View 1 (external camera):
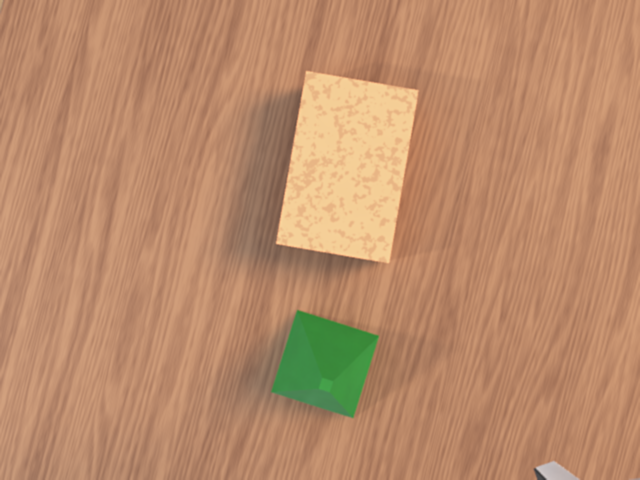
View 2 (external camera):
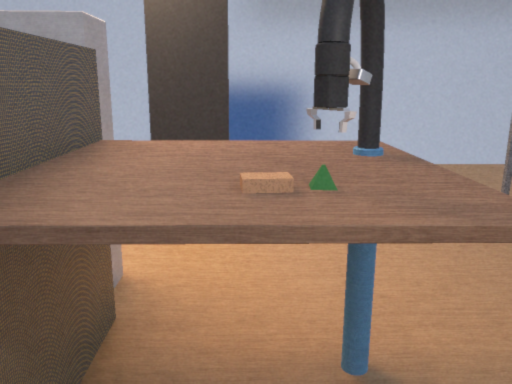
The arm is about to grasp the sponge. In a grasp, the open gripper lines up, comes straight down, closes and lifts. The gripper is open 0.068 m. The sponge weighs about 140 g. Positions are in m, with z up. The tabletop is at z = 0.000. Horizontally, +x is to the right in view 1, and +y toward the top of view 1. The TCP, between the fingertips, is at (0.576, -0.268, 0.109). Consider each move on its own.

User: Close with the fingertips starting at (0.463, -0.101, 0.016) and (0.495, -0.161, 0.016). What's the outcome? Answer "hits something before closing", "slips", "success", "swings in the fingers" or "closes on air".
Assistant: hits something before closing

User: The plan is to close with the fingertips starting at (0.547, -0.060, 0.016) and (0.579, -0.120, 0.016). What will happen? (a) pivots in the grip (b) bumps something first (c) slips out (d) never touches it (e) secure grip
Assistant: c

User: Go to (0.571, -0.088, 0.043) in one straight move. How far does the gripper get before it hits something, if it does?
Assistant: All the way

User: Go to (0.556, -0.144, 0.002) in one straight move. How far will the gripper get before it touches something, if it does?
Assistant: About 0.143 m

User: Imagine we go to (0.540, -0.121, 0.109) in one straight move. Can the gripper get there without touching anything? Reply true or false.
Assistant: true
